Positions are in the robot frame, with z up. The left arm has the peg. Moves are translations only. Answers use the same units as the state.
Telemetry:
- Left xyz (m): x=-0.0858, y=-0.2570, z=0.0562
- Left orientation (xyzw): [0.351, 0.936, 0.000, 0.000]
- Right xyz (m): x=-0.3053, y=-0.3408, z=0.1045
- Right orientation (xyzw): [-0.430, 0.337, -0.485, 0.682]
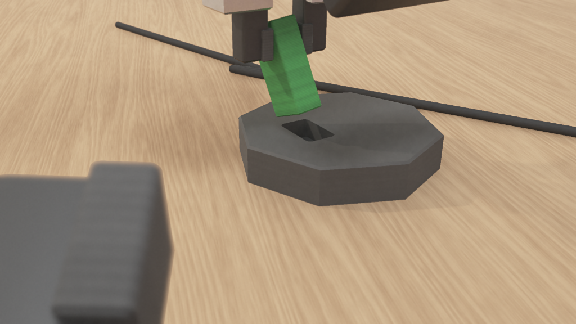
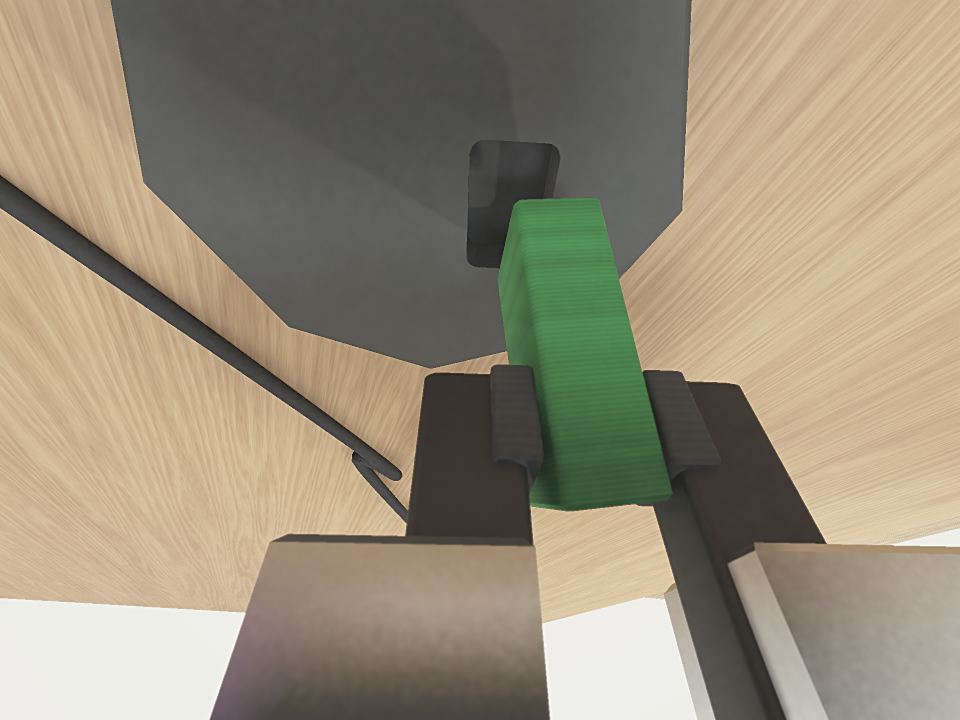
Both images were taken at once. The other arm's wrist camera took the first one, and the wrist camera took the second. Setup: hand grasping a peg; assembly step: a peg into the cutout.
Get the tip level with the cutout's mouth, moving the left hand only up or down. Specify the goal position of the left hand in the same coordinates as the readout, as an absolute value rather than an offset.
x=-0.0858, y=-0.2570, z=0.0457
